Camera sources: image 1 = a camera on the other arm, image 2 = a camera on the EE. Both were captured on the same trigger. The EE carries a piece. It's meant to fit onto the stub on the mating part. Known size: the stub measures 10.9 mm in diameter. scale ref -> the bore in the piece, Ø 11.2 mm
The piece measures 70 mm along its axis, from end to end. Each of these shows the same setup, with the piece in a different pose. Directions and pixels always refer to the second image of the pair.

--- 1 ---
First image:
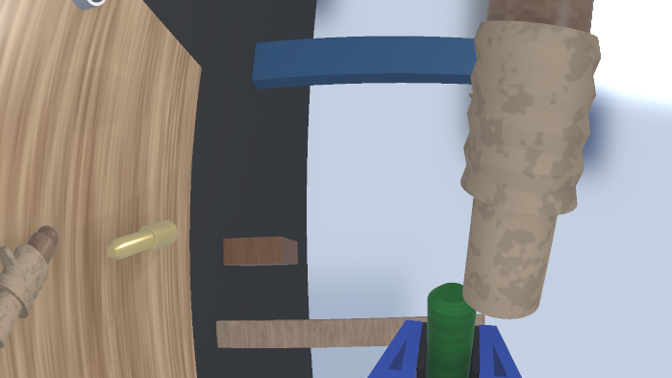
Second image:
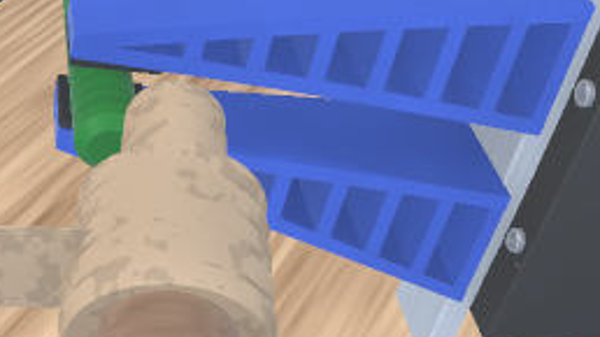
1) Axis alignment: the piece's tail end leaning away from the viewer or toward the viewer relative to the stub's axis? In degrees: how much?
5° toward

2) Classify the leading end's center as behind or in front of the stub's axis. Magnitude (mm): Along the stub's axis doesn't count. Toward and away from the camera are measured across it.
6.3 mm in front

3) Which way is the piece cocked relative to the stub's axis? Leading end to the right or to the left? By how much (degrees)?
7° right

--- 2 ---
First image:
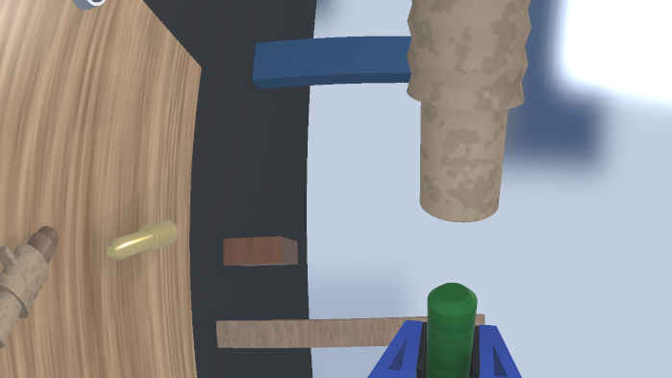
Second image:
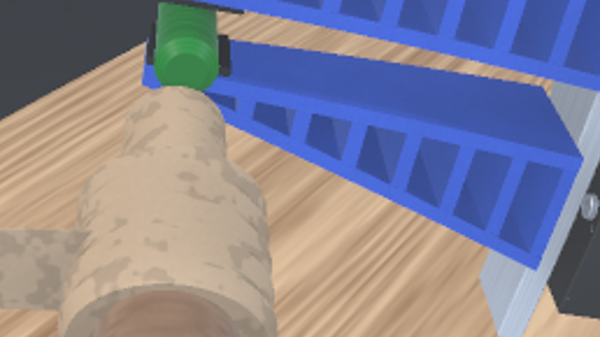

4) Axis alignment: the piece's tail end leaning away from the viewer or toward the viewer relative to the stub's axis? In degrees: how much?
0°

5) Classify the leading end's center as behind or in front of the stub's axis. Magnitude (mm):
0.4 mm in front

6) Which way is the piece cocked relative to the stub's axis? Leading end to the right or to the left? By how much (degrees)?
0°

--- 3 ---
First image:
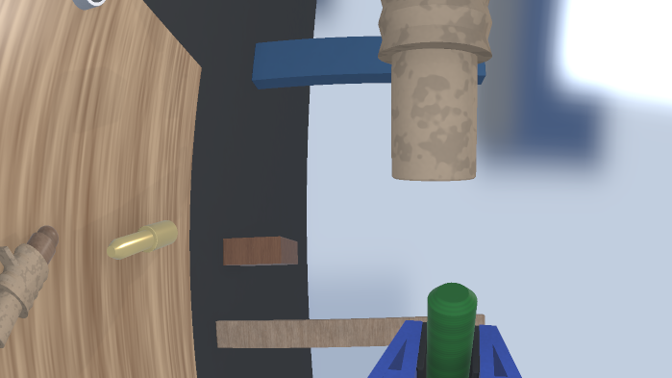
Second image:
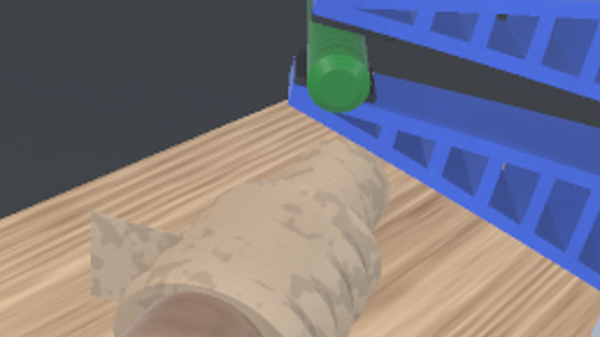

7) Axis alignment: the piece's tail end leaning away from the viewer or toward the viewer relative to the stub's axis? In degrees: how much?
4° toward

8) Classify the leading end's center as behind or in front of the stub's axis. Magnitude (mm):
4.7 mm behind

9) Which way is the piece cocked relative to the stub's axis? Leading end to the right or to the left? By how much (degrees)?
19° right

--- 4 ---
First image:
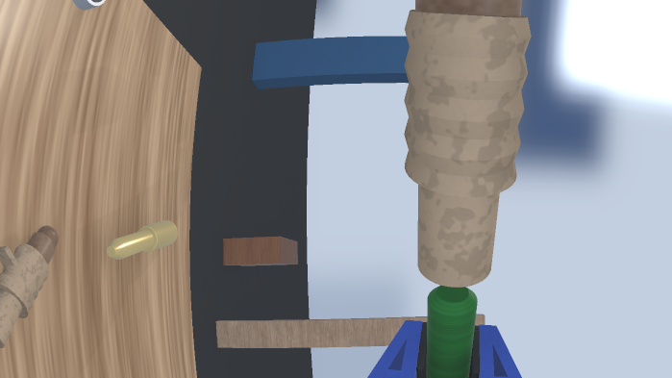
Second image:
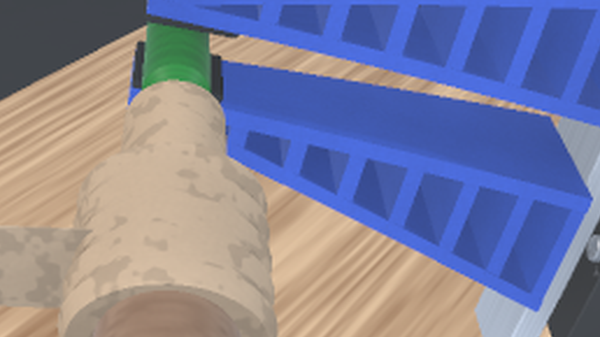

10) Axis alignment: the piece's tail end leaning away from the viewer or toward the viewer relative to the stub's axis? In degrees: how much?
0°

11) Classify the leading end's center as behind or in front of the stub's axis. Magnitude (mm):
0.0 mm

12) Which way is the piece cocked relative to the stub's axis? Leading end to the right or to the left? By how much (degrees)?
0°
